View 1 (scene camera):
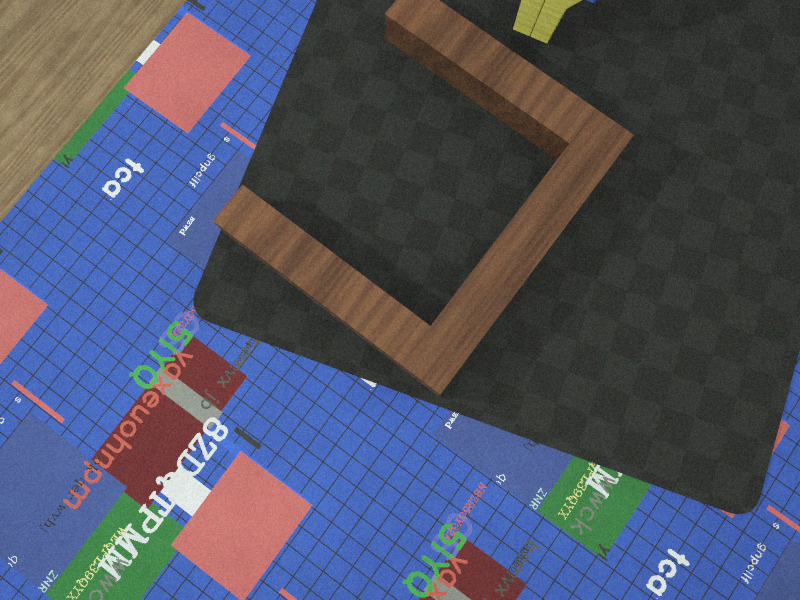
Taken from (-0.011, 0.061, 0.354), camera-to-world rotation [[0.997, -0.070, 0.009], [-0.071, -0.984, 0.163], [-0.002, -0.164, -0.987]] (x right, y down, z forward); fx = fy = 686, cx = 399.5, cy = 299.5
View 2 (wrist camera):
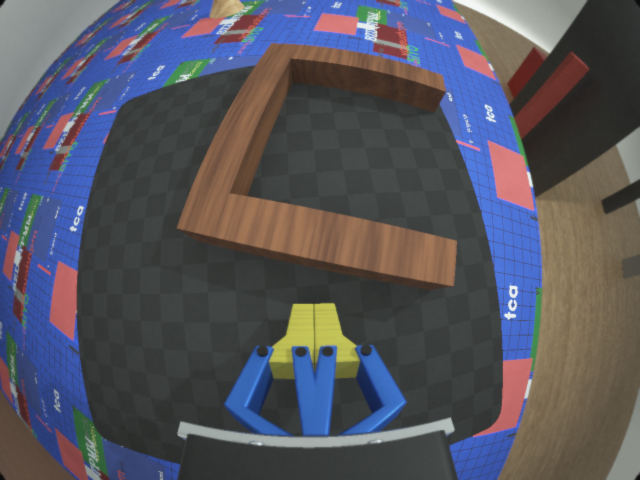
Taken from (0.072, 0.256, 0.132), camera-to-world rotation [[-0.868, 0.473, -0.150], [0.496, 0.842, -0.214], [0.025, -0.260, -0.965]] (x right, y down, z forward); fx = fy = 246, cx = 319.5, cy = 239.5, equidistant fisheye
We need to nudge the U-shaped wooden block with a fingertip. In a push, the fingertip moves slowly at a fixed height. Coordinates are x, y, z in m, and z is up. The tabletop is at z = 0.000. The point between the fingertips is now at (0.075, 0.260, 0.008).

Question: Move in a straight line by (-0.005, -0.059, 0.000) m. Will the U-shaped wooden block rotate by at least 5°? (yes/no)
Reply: yes
